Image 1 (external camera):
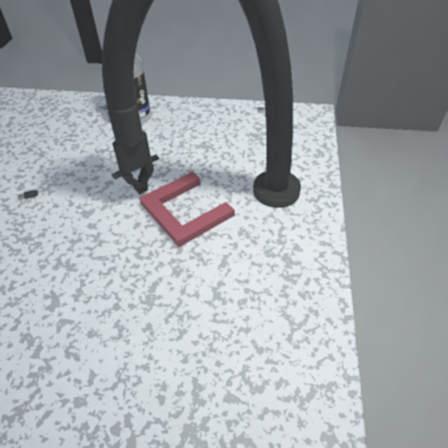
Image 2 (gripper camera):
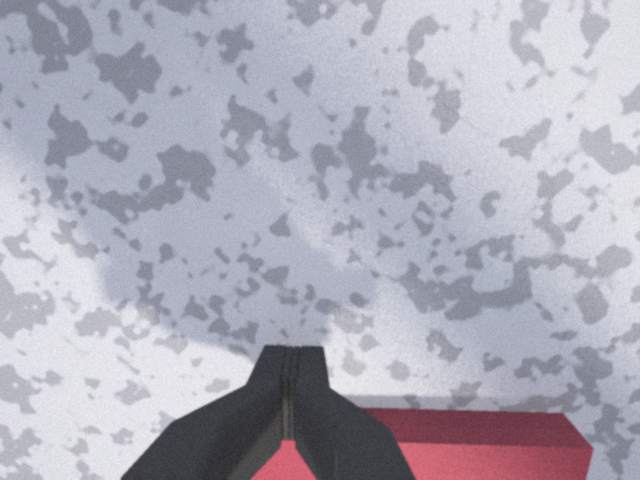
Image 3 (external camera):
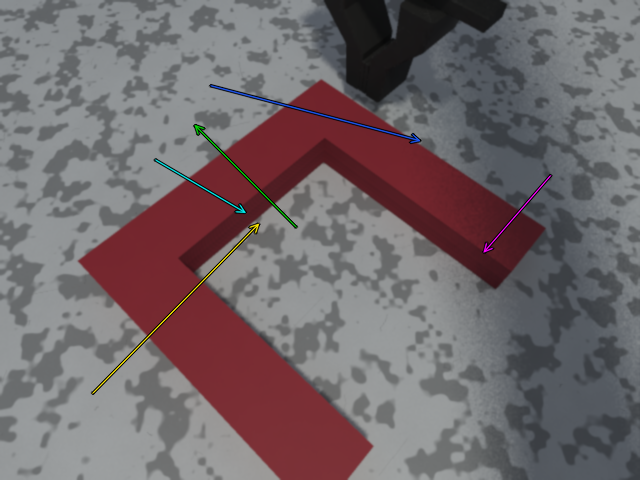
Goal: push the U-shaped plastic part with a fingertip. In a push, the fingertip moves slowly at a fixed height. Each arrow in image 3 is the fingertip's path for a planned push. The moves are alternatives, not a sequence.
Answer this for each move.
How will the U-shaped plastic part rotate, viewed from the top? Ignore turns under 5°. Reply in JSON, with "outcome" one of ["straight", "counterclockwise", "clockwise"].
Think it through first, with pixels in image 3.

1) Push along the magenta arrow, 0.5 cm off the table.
Center of mass: (297, 236)
Path: (550, 175) to (484, 251)
Looking along the push, its line passes 5.9 cm left of the center of mass.
Pushing on the left turns it clockwise.
Answer: {"outcome": "clockwise"}

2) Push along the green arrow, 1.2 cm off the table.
Center of mass: (297, 236)
Path: (295, 226) to (195, 125)
Looking along the push, its line passes 0.1 cm right of the center of mass.
That leaves almost no lever to turn it.
Answer: {"outcome": "straight"}

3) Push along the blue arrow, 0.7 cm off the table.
Center of mass: (297, 236)
Path: (210, 85) to (419, 140)
Looking along the push, its line passes 6.8 cm left of the center of mass.
Pushing on the left turns it clockwise.
Answer: {"outcome": "clockwise"}
